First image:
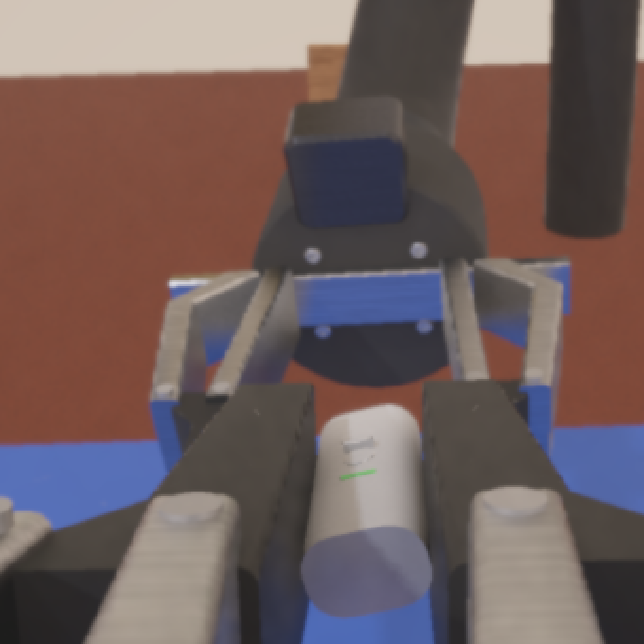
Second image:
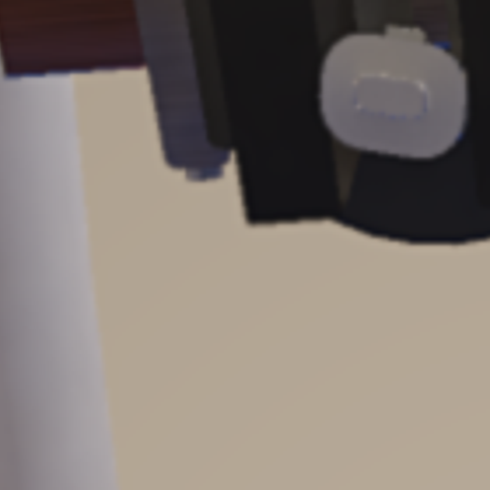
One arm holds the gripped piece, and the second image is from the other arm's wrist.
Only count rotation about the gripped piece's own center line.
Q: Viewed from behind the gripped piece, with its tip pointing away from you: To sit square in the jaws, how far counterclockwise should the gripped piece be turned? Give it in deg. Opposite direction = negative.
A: -13
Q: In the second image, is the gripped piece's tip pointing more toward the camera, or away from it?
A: toward
